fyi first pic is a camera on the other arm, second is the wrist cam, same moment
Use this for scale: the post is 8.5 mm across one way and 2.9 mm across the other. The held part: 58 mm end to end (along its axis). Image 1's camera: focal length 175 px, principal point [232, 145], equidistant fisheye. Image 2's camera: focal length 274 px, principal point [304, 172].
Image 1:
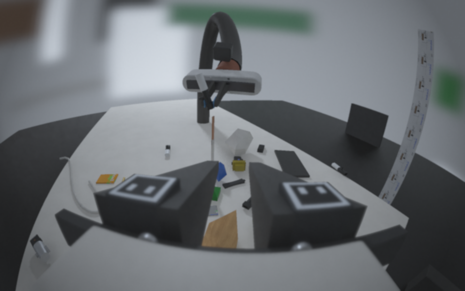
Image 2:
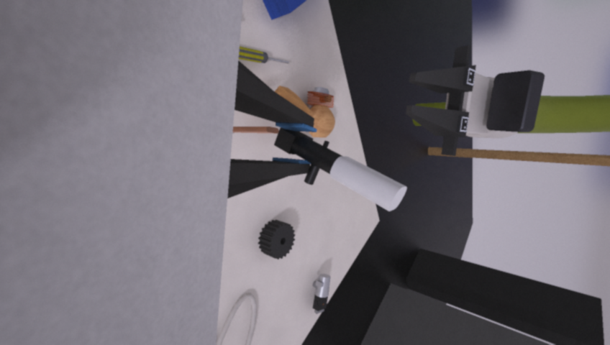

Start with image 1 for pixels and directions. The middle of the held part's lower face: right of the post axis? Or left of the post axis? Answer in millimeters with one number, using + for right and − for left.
-3.2
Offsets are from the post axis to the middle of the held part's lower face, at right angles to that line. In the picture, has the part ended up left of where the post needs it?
Yes
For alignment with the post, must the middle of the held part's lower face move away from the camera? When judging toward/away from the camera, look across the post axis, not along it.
No
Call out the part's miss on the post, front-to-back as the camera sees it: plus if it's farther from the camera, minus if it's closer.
+3.1 mm
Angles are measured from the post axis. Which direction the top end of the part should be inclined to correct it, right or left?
It should be inclined to the right.
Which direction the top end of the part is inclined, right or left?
It is inclined to the left.
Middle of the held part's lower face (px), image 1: [211, 108]
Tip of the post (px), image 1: [213, 116]
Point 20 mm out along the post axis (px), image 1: [213, 104]
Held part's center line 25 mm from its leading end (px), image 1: [205, 93]
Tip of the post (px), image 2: [272, 130]
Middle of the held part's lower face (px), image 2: [286, 137]
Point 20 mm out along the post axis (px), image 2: [302, 130]
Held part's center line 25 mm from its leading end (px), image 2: [327, 160]
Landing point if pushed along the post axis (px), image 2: [268, 137]
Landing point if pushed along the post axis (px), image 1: [211, 116]
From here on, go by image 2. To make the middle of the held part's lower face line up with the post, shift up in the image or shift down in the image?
Up
